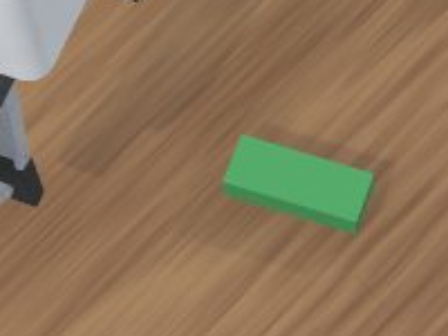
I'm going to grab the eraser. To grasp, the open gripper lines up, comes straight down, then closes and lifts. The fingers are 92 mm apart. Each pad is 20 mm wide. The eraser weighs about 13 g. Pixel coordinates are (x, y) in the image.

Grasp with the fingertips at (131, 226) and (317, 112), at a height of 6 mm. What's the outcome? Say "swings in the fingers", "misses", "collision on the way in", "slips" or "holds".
slips
